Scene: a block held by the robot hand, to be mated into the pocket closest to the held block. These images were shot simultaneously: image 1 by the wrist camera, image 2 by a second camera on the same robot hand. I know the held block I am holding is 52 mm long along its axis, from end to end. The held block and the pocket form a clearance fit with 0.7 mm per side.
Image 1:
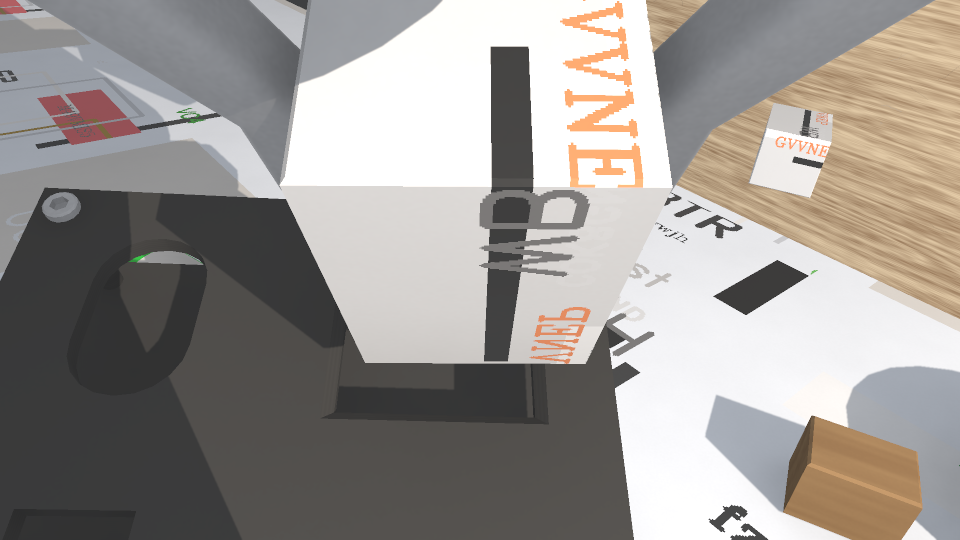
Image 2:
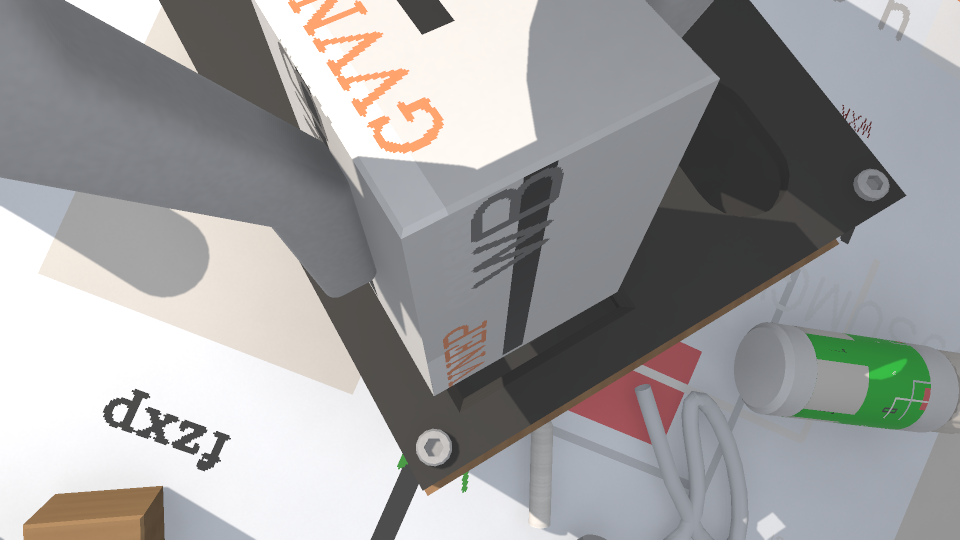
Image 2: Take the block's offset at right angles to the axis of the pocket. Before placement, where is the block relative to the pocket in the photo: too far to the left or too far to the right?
It's too far to the left.

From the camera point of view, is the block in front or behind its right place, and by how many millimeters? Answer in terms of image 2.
In front, 3.6 mm

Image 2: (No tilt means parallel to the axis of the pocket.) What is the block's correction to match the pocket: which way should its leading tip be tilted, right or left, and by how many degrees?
Left, 2 degrees

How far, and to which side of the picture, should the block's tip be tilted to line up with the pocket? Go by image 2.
2° to the left

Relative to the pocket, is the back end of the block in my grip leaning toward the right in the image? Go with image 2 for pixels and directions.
No

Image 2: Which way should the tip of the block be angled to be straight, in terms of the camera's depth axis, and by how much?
Away from the camera, 10°
